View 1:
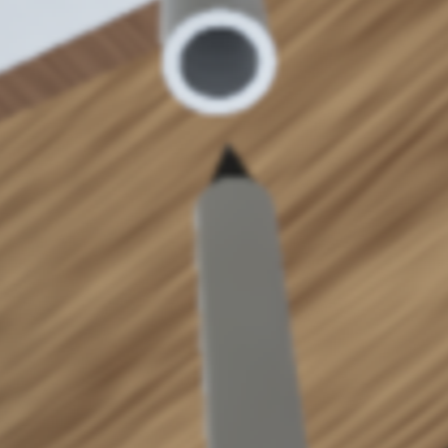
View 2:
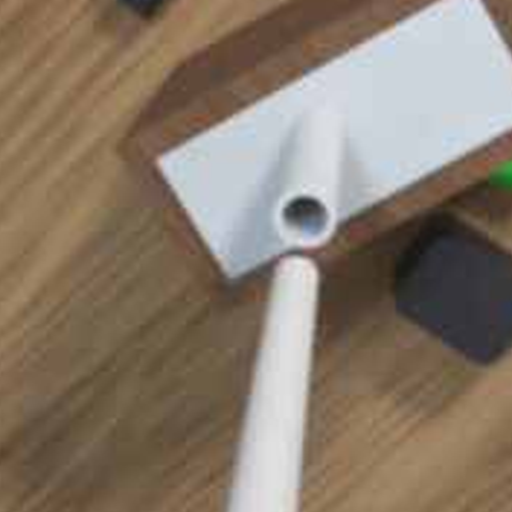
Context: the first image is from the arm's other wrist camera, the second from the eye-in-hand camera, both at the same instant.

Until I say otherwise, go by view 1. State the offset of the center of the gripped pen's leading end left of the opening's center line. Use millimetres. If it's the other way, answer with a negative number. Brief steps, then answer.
Leading end at [228, 146], opening at [219, 62]
Gap along the axis ≈ 22.8 mm
Pushed straight in, it lands at [218, 65]
Its miss has a component of 0.6 px left
Scale that way ≈ 8.29 px/mm
Offset = 0.6 / 8.29 = 0.1 mm
Answer: 0.1
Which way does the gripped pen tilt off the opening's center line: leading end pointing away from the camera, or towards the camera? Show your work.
If it were straight, the gripped pen would be seen about 26° from end-on
It's seen about 28° from end-on
Its back end leans 28 - 26 = 2° away from the camera, so its leading end points towards the camera
Answer: Towards
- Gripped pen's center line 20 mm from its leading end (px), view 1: [237, 240]
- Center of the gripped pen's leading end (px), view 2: [299, 253]
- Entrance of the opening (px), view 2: [304, 217]
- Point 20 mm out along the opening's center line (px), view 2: [300, 250]
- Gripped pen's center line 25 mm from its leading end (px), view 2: [292, 298]
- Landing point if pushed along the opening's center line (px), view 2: [304, 216]
